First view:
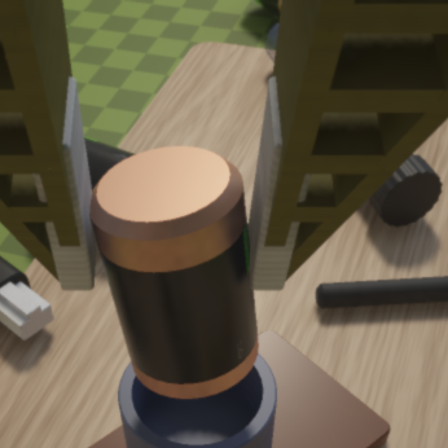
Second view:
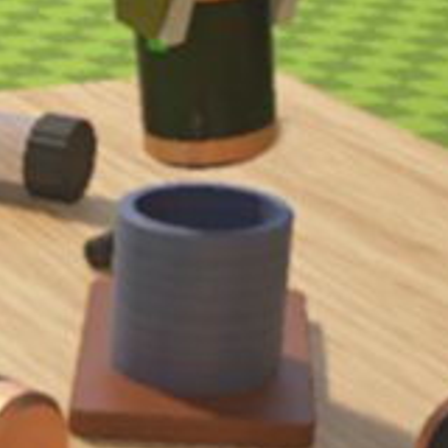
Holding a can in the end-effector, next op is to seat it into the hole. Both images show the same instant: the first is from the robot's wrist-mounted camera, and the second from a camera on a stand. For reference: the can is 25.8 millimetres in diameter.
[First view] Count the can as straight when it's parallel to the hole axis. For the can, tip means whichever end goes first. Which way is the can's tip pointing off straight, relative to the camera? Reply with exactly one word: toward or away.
toward
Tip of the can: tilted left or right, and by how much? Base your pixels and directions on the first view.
Right by 6°
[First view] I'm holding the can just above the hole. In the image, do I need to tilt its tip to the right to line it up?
No
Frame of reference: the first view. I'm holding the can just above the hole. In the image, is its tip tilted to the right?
Yes
